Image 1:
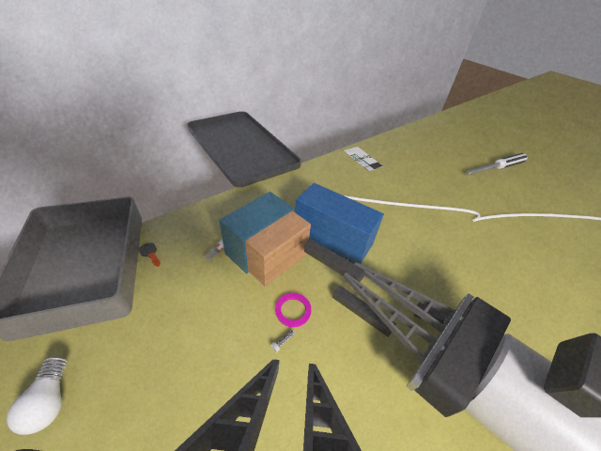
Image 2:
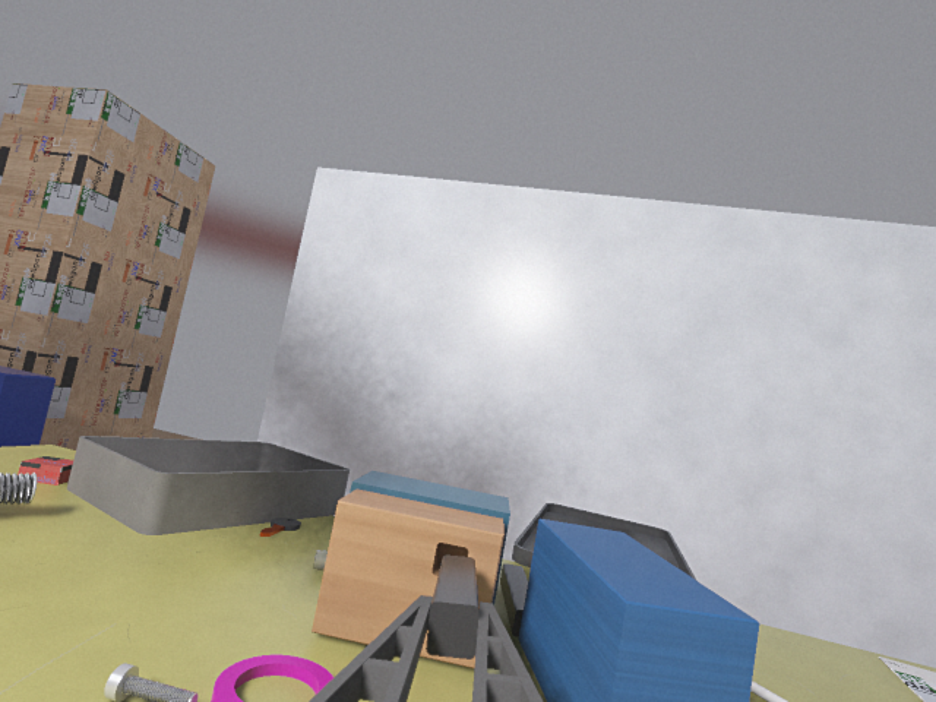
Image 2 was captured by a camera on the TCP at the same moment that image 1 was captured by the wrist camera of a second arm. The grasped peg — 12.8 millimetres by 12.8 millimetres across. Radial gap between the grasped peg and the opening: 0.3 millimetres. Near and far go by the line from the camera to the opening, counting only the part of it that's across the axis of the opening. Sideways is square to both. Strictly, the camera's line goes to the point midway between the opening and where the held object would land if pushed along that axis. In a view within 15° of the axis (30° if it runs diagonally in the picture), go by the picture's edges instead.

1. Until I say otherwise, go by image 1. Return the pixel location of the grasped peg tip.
x=307, y=245
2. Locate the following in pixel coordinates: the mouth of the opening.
x=298, y=241
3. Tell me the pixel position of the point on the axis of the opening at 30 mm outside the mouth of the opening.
x=318, y=256
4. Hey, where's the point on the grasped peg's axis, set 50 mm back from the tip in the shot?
x=344, y=267
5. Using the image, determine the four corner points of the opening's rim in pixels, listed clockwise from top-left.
x=294, y=240, x=302, y=234, x=302, y=242, x=293, y=248
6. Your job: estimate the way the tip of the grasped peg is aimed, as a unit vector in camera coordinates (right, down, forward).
[-0.75, -0.42, 0.52]
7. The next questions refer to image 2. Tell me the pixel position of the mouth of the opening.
x=450, y=561
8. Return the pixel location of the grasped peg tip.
x=457, y=573
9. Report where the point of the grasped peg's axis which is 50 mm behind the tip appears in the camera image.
x=454, y=608
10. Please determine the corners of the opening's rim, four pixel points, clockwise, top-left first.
x=437, y=541, x=469, y=548, x=463, y=581, x=431, y=574
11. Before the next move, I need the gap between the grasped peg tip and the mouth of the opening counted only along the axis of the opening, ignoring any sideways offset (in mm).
10.8 mm
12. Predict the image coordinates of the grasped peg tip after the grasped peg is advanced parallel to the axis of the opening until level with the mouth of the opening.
x=459, y=565
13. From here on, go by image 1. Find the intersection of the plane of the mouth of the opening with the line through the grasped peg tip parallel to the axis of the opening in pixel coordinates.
x=300, y=240
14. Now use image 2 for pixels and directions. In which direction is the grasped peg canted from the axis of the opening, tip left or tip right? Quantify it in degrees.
left, 1 degree
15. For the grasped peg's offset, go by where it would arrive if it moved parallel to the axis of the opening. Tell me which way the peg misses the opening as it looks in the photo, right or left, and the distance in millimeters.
Right, 4.0 millimeters
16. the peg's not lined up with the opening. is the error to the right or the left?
to the right
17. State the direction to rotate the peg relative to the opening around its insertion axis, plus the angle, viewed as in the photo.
clockwise, 5°
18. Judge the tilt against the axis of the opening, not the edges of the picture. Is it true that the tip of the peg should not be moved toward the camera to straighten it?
No
